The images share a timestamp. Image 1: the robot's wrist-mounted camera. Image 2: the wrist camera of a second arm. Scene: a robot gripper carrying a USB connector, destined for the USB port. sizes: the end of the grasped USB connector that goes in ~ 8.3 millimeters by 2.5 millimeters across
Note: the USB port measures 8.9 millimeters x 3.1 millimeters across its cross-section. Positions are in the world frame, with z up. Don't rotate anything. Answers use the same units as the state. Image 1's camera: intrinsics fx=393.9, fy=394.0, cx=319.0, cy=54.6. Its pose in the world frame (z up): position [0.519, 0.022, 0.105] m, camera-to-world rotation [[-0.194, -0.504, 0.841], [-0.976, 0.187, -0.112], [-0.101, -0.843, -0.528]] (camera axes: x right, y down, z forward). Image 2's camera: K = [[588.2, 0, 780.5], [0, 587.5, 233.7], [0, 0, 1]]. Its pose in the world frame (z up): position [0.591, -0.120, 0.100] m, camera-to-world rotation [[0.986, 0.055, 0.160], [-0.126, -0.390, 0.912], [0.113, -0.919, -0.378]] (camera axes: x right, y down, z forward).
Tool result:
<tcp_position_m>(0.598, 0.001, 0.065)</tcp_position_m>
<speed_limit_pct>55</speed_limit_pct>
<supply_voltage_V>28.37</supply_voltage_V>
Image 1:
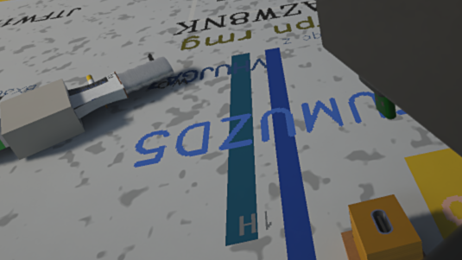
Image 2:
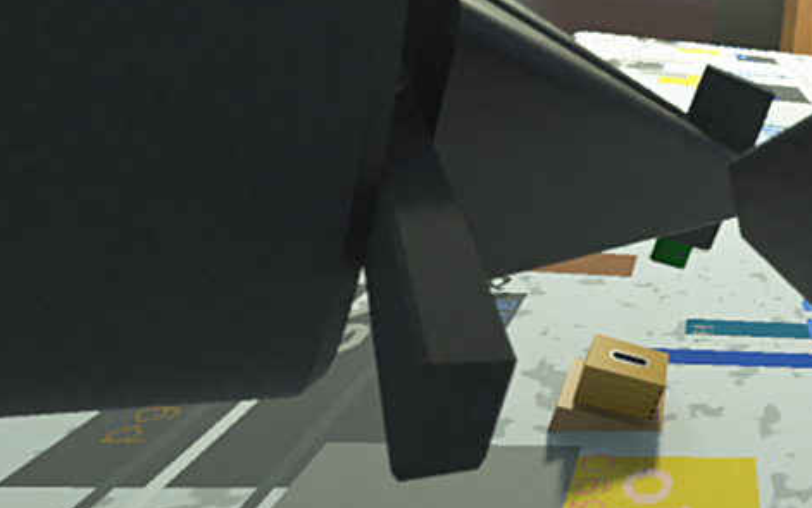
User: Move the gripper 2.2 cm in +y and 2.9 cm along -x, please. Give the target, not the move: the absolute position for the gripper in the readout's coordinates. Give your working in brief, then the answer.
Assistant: Now at (0.598, 0.001, 0.065)
Move by (-0.029, 0.022, 0.000)
x: 0.598 - 0.029 = 0.569
y: 0.001 + 0.022 = 0.023
z: 0.065 + 0.000 = 0.065
So: (0.569, 0.023, 0.065)

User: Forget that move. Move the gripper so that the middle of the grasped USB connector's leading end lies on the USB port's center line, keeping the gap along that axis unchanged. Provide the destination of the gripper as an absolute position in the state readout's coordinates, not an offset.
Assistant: (0.599, 0.005, 0.065)

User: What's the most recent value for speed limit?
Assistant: 55%
